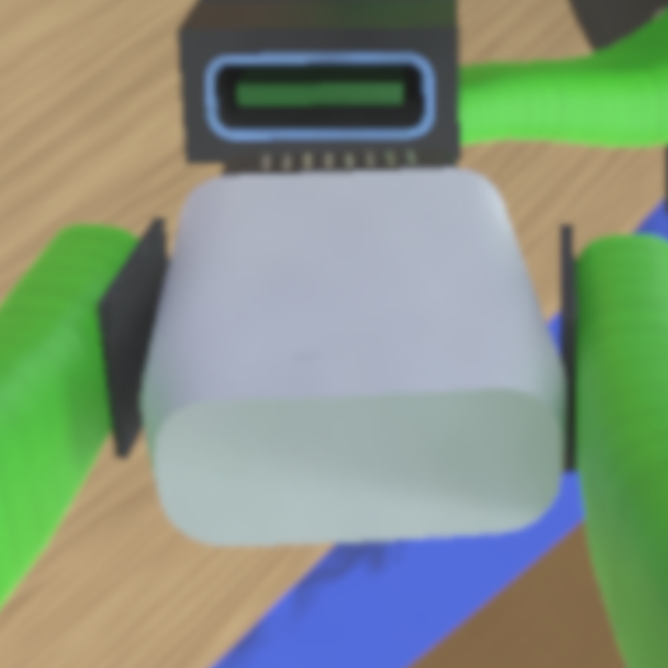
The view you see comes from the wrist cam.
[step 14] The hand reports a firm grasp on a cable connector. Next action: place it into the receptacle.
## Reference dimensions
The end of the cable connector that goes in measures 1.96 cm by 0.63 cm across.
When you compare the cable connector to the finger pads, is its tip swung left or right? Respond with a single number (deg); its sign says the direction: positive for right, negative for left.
-9
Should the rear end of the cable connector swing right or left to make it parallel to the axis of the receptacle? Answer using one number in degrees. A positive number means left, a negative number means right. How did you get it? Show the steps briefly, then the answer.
Tip at (339, 188)
30 mm back along its center line: (350, 343)
If it were straight, that would be at (313, 348)
The difference has a component of 35.1 px right
At about 15.6 px/mm, that's 35.1 / 15.6 = 2.2 mm
Its rear end leans asin(2.2 / 30) = 4° that way, so its tip points left
Final answer: +4
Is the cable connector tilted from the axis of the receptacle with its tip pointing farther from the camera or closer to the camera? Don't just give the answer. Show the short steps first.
Tip at (339, 188)
30 mm back along its center line: (350, 343)
If it were straight, that would be at (313, 348)
The difference has a component of 11.5 px closer to the camera
At about 13.75 px/mm, that's 11.5 / 13.75 = 0.8 mm
Its rear end leans asin(0.8 / 30) = 2° that way, so its tip points farther from the camera
Final answer: farther
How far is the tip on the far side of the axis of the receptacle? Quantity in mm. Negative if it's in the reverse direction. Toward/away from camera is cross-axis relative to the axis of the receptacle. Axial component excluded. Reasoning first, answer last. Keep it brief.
Tip at (339, 188), receptacle at (319, 96)
Gap along the axis ≈ 18.4 mm
Pushed straight in, it lands at (351, 121)
Its miss has a component of 16.8 px farther from the camera
Scale that way ≈ 10.05 px/mm
Offset = 16.8 / 10.05 = 1.7 mm
Final answer: +1.7
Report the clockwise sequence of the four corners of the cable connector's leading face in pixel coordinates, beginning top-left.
(220, 155), (456, 147), (458, 218), (224, 227)
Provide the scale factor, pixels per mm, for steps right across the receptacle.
10.6
